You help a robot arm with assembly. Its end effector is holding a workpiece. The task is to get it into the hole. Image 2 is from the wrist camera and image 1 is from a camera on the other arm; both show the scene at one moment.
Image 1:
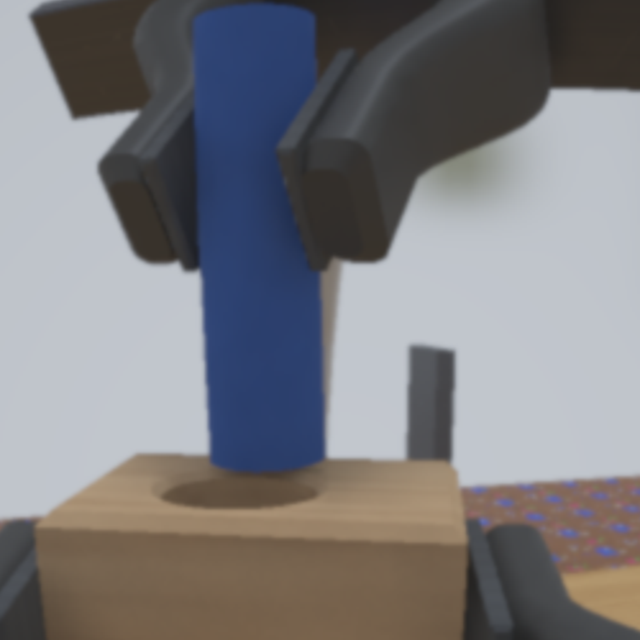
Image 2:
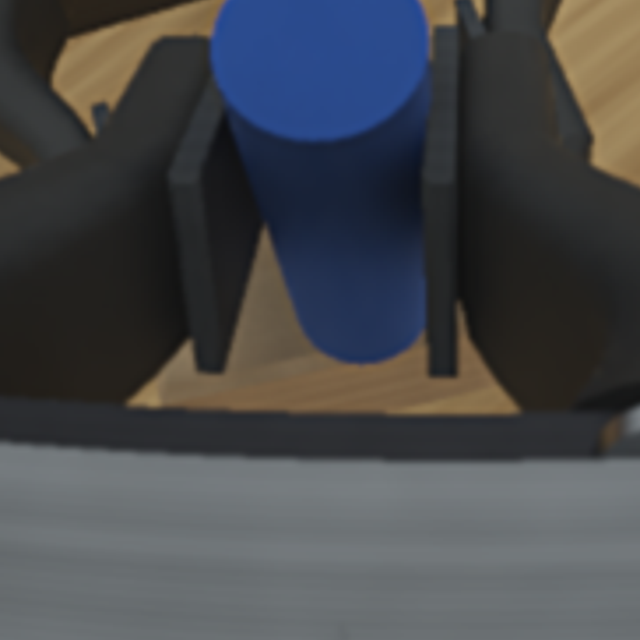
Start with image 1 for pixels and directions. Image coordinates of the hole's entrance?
[239, 486]
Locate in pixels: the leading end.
[267, 457]
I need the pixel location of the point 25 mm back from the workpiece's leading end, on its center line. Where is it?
[259, 244]
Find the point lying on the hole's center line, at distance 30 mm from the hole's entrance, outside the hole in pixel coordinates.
[237, 200]
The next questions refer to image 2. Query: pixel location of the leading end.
[363, 298]
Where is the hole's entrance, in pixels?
[349, 193]
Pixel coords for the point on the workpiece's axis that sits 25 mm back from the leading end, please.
[346, 203]
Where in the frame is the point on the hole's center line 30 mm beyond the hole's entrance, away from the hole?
[317, 60]
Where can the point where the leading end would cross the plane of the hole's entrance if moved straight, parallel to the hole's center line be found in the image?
[363, 300]
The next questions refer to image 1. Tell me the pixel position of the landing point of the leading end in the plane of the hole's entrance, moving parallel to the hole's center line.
[267, 463]
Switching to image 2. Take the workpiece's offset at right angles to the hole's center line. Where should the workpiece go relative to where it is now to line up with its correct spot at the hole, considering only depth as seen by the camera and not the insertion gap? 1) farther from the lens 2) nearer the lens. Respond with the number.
1
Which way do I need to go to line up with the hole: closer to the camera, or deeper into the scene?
Deeper into the scene.
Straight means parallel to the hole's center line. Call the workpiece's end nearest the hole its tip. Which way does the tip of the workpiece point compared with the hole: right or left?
Left
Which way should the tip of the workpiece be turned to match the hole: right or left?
Right
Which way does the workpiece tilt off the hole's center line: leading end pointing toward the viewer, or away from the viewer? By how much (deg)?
Toward, 1 degree
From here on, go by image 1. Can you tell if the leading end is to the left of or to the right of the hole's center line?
Right
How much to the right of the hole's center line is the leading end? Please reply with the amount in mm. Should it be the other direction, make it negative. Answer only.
3
